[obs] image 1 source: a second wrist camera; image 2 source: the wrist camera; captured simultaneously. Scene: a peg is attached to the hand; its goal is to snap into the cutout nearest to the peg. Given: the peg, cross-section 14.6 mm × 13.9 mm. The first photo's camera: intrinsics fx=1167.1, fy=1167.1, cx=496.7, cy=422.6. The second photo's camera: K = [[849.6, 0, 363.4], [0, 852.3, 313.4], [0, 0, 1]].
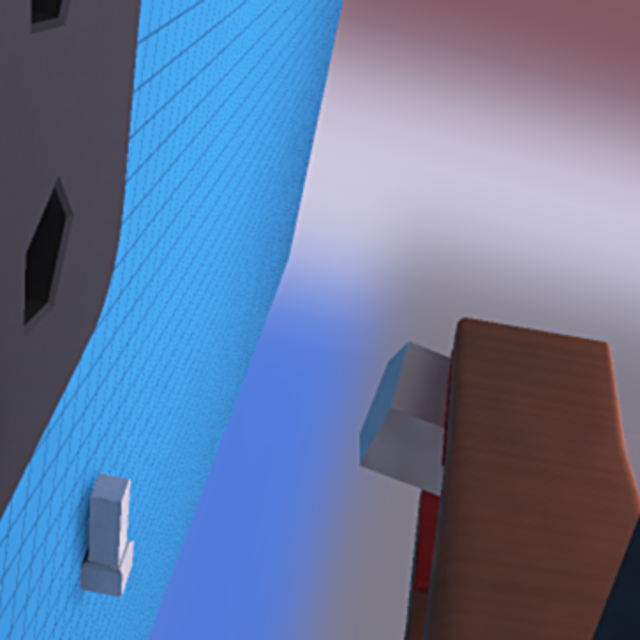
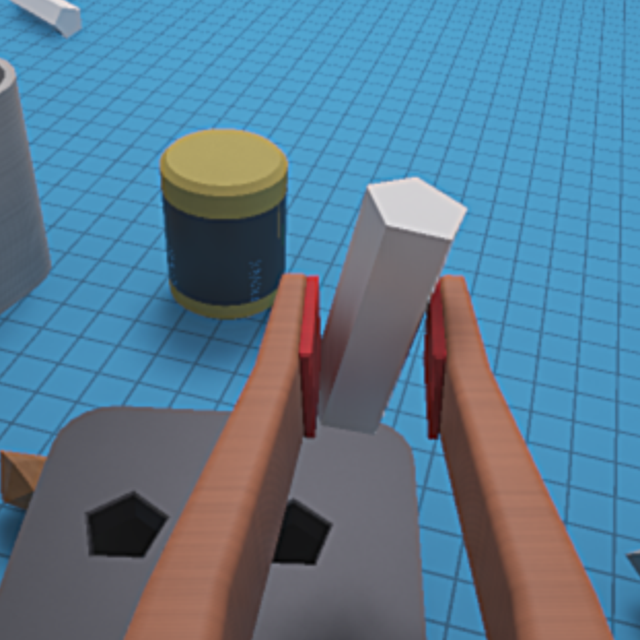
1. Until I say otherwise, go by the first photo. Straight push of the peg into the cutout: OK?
Not yet. Swing the peg's tail end 8 degrees toward the top of the picture and 5 degrees nearer to the camera, pivoting on its tip. Shift the peg 6.6 mm toward the top of the picture and 5.9 mm nearer to the camera. Then push it straight in.
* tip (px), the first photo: (381, 401)
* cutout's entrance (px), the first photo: (47, 258)
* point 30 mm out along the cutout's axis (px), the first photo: (340, 328)
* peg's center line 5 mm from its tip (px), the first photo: (422, 417)
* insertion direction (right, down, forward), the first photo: [-0.96, -0.22, -0.16]
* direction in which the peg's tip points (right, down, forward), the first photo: [-0.90, -0.36, -0.25]
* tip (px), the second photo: (348, 402)
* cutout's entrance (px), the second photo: (291, 533)
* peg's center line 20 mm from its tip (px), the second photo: (379, 314)
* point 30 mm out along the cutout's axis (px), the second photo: (295, 427)
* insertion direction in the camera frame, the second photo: [-0.08, 0.77, 0.63]
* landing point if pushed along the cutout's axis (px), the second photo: (336, 533)
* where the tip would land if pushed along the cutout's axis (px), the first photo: (46, 323)
